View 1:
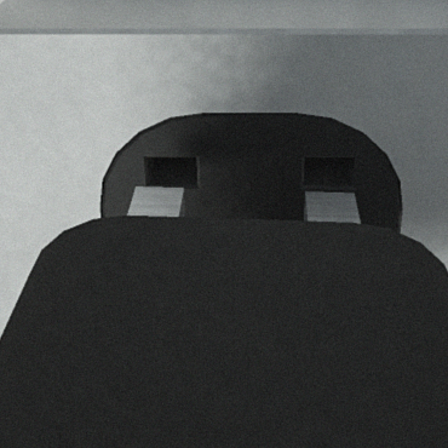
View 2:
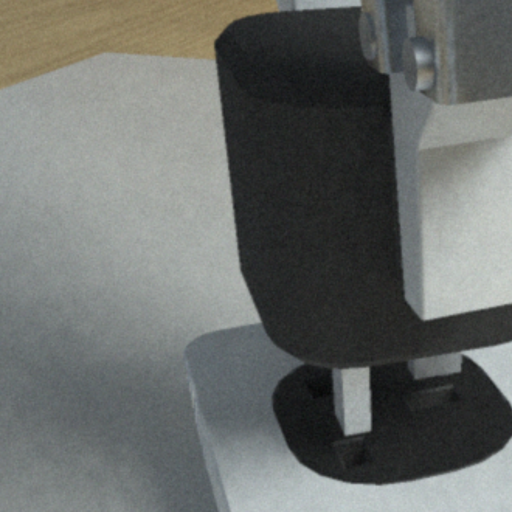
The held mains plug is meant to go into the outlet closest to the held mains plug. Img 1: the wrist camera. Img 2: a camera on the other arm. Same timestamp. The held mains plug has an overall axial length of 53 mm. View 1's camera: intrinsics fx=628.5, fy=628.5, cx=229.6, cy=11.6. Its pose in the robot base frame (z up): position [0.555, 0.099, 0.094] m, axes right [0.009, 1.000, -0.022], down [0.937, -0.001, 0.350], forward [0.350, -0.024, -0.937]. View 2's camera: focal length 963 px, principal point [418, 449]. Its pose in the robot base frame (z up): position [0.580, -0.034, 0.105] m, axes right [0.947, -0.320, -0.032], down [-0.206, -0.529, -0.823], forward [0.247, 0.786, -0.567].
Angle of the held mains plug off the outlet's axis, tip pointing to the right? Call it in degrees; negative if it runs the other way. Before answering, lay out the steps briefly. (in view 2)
Tip at [391, 379]
30 mm back along its center line: [388, 204]
If it were straight, that would be at [381, 203]
The difference has a component of 6.3 px to the right
At about 6.78 px/mm, that's 6.3 / 6.78 = 0.9 mm
Its rear end leans asin(0.9 / 30) = 2° that way, so its tip points to the left
=> -2
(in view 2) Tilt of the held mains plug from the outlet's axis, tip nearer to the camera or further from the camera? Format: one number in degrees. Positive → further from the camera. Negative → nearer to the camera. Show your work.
Tip at [391, 379]
30 mm back along its center line: [388, 204]
If it were straight, that would be at [381, 203]
The difference has a component of 1.4 px nearer to the camera
At about 2.41 px/mm, that's 1.4 / 2.41 = 0.6 mm
Its rear end leans asin(0.6 / 30) = 1° that way, so its tip points further from the camera
=> 1
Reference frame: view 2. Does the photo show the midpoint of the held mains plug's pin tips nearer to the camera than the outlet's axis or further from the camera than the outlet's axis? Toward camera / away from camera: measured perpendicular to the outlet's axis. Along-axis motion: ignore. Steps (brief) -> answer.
View 2: tip at [391, 379], outlet at [391, 405]
View 1: tip at [243, 256], outlet at [250, 228]
Let g be the gap along the axis, d the offset away from view 2's camera, and s the offset to the right in view 2
s ≈ 0.3 mm
In view 2 it looks 4.4 mm out along the axis: 0.85 g + 0.53 d = 4.4
In view 1 it looks -1.0 mm across the axis (right is positive): 0.96 d - 0.28 s = -1.0
Solving: g = 5.8 mm, d = -1.0 mm
=> Nearer
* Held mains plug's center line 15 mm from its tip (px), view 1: [239, 352]
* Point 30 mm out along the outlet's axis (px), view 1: [252, 427]
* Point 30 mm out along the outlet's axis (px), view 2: [381, 238]
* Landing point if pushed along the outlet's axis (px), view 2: [393, 408]
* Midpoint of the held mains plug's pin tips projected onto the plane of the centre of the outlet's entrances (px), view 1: [243, 228]
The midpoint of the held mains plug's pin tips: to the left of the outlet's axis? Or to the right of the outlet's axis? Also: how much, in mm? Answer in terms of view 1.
1.0 mm left
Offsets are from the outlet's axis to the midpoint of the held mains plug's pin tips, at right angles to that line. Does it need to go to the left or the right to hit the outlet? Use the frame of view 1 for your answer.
right
